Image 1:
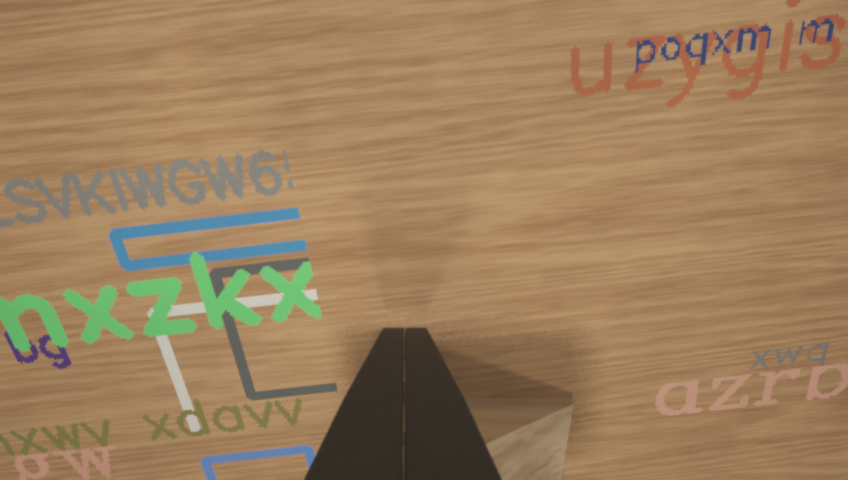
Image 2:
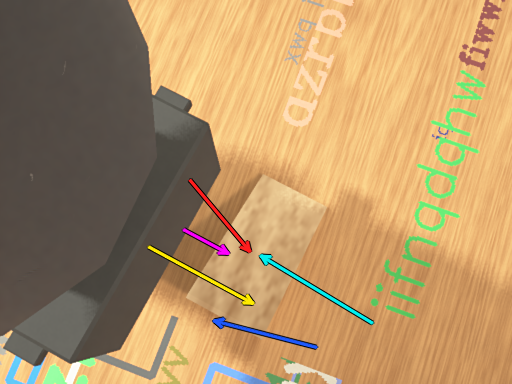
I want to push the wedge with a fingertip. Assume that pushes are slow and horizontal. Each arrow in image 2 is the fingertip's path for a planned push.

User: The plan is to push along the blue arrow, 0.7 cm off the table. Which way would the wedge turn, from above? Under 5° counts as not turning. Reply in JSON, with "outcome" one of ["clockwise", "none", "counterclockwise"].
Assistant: {"outcome": "clockwise"}
